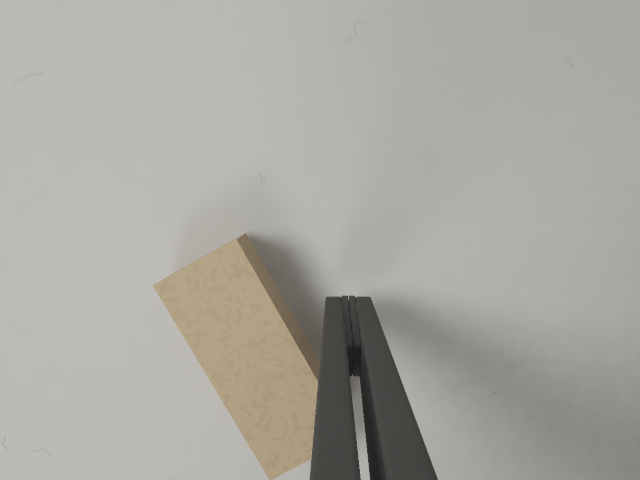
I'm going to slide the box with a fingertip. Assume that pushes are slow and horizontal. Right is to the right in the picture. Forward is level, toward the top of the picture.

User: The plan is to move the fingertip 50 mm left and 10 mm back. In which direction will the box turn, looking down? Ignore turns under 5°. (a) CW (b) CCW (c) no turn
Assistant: b

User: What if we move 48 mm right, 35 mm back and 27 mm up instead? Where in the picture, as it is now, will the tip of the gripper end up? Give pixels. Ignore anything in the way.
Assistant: [511, 446]

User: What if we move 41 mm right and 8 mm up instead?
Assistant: [471, 314]

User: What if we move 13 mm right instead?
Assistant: [384, 308]

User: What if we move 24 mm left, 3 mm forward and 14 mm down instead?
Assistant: [280, 292]
